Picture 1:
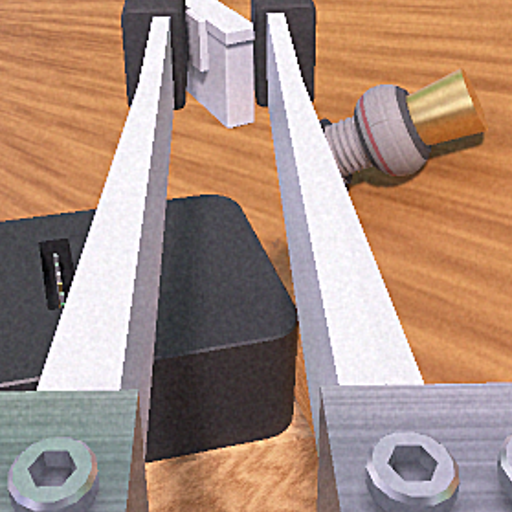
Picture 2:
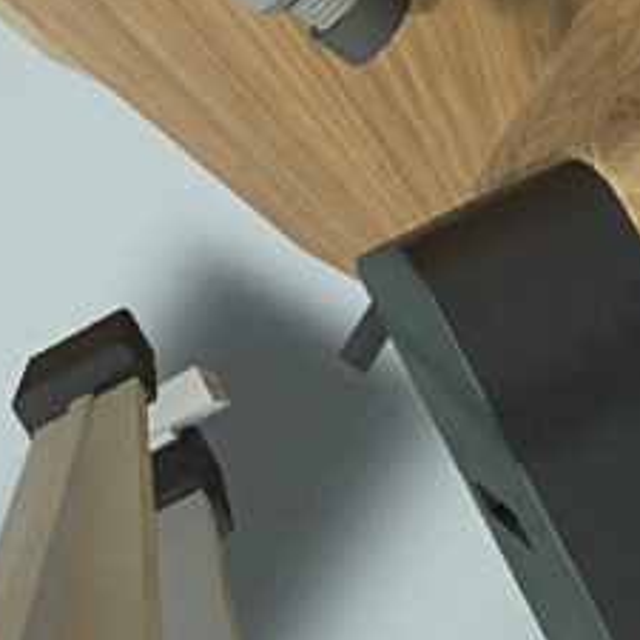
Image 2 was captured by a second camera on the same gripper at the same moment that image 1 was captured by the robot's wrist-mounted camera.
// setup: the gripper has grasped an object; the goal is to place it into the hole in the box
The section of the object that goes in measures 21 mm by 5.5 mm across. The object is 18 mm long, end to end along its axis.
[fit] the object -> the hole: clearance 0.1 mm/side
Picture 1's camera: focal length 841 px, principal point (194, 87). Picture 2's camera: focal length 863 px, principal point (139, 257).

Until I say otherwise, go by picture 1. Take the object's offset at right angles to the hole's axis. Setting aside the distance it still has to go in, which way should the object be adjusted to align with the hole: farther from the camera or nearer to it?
Nearer
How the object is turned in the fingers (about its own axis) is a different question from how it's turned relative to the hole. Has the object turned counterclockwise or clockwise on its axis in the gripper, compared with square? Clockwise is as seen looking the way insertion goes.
Counterclockwise
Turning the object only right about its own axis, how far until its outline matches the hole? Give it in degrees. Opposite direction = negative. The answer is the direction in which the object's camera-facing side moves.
-10.3
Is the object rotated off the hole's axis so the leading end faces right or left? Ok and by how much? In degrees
2.1° right
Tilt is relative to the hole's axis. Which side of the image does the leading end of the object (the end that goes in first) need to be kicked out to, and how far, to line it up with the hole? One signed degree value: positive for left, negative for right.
2.1°
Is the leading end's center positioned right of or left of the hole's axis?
Right
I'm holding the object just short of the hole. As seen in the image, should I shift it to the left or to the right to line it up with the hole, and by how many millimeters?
To the left, 30.2 mm
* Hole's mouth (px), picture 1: (58, 271)
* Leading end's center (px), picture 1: (216, 103)
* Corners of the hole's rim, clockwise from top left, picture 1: (38, 241), (68, 237), (81, 305), (47, 310)
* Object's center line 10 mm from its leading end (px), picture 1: (214, 53)
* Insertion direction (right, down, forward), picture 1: [0.00, 0.91, 0.41]
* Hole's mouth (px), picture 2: (500, 512)
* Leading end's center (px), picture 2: (214, 385)
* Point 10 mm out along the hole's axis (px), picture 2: (433, 543)
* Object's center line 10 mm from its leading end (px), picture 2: (156, 416)
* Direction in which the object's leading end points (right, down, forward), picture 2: [0.87, -0.48, -0.09]
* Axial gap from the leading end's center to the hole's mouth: 27.8 mm
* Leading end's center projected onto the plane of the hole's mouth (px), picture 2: (384, 302)
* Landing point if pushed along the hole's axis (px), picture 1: (215, 229)
